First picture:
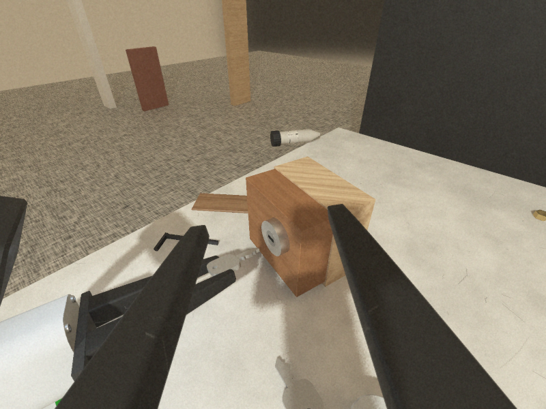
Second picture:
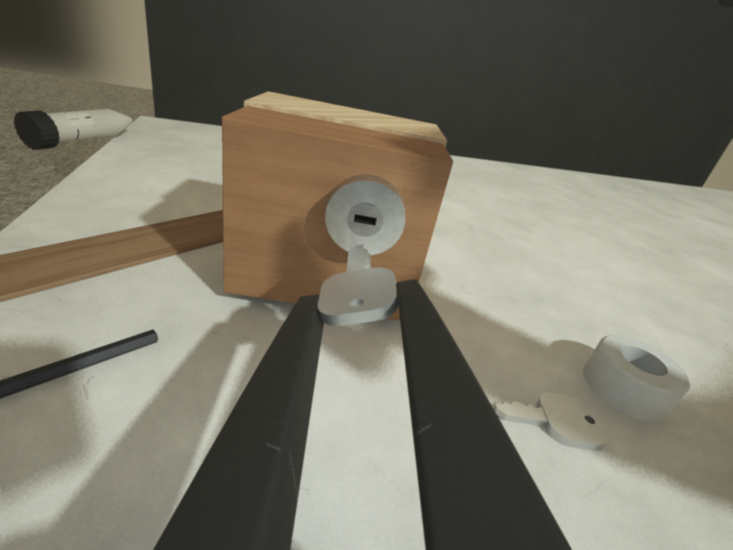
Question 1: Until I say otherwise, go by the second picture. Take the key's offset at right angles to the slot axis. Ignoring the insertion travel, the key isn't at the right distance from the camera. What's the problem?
It's too far from the camera.

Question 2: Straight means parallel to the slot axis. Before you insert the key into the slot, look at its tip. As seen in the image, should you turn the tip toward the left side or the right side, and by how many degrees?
The right side, 2 degrees

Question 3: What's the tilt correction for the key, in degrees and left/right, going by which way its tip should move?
2° right

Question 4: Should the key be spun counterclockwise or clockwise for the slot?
Clockwise

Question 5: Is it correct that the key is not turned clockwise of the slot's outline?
Yes

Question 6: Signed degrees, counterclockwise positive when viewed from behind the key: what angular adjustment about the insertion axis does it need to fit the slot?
-20

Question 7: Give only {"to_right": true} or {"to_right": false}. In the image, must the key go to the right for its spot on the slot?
{"to_right": true}

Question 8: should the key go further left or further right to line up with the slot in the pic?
further right
